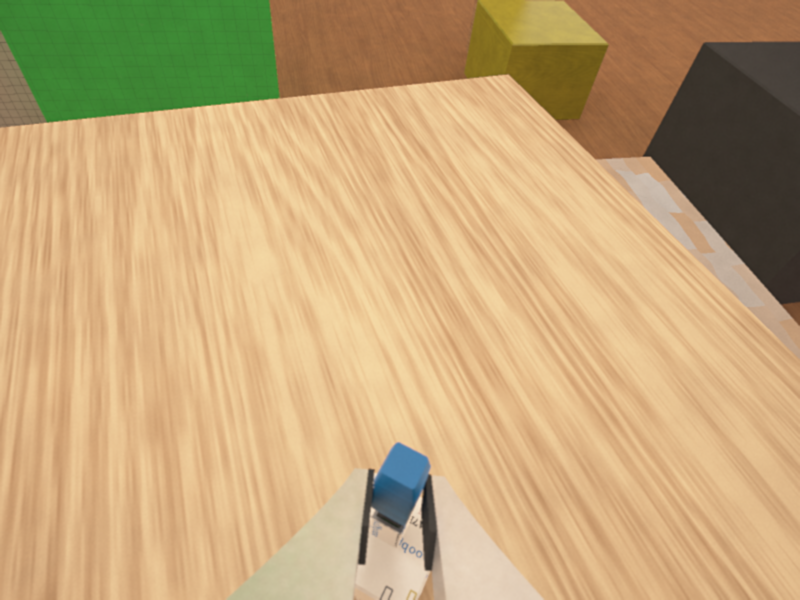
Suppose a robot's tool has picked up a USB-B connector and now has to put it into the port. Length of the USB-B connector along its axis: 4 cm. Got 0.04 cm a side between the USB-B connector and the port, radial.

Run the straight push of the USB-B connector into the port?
Yes. It's lined up and straight, so guide it straight in.
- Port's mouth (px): [393, 511]
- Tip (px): [393, 510]
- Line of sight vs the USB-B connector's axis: 17°
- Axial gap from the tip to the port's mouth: 0.2 mm
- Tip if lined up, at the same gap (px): [393, 511]
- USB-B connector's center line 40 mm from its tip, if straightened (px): [403, 465]
